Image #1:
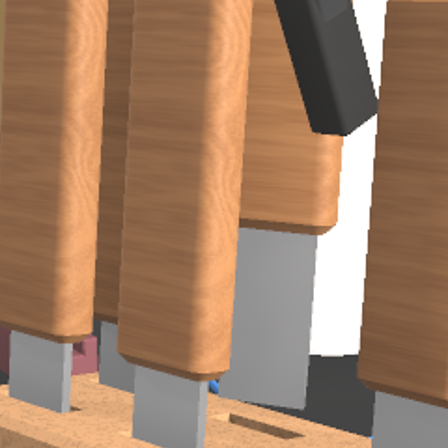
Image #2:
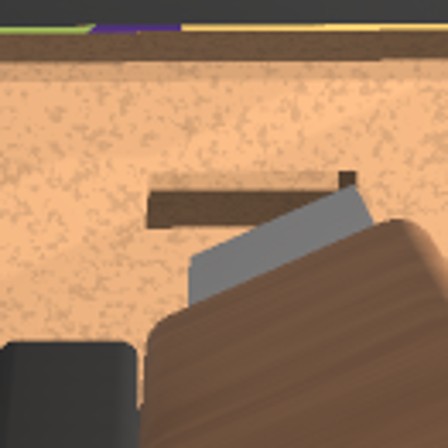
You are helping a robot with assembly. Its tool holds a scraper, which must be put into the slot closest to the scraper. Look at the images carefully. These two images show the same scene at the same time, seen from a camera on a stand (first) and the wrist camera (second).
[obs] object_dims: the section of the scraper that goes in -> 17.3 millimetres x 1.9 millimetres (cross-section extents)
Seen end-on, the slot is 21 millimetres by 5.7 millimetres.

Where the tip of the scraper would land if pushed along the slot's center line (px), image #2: [271, 214]

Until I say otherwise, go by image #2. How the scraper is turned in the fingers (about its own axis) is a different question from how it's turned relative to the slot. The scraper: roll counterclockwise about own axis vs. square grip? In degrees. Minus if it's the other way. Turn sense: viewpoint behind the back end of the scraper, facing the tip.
24
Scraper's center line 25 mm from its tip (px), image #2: [289, 288]
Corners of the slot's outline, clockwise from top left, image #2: [144, 172], [357, 171], [356, 227], [144, 228]
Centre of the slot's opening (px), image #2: [250, 200]
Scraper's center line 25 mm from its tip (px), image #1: [269, 273]
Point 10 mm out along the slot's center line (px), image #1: [260, 375]
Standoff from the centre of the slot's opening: 0.51 cm
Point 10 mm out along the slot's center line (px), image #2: [254, 220]
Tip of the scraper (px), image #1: [261, 403]
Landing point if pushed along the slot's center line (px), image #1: [259, 429]
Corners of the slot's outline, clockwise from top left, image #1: [208, 416], [229, 412], [306, 435], [286, 439]

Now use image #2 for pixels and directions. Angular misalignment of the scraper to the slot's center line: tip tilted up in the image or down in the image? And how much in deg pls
0 deg
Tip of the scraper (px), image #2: [273, 224]

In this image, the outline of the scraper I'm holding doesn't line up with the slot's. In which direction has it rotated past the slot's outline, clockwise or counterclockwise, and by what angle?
Counterclockwise, 24°.

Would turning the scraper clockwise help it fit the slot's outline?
Yes.
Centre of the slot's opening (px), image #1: [257, 425]

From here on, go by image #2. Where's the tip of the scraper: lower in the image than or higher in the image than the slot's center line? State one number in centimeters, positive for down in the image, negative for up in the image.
0.14

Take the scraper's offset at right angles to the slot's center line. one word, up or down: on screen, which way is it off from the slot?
down

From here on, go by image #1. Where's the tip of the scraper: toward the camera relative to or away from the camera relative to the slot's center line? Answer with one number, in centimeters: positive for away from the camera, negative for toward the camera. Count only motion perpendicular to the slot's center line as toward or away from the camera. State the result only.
-0.24

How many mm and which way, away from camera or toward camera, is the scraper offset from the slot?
2.4 mm toward the camera.
